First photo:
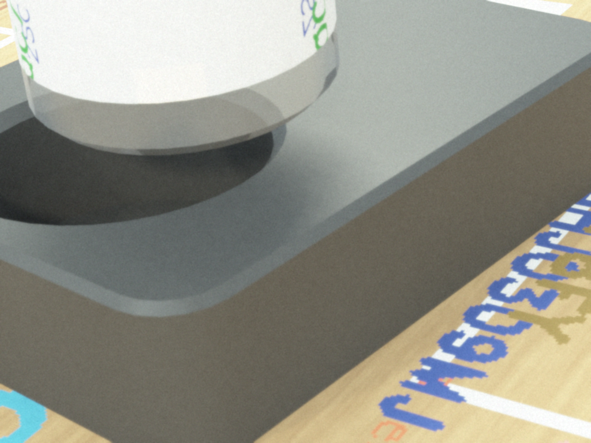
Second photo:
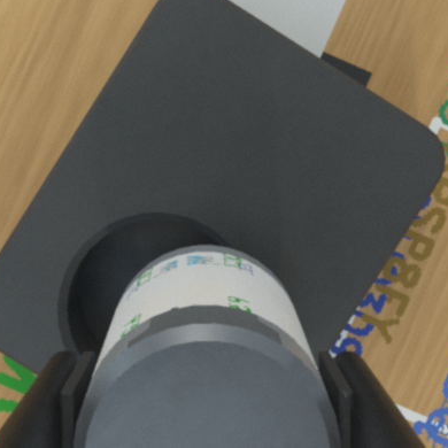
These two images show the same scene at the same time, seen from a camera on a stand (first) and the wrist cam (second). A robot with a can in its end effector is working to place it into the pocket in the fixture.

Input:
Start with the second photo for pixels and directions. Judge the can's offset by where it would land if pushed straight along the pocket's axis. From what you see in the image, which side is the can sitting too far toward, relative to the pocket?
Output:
The right
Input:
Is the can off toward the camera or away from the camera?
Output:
away from the camera
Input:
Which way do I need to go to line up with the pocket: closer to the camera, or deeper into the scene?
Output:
Closer to the camera.
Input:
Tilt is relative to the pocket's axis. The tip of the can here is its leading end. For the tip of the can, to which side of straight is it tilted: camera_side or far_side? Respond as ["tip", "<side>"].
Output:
["tip", "camera_side"]
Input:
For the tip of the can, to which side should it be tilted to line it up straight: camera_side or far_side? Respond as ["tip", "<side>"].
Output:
["tip", "far_side"]
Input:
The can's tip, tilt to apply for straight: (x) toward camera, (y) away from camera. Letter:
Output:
y
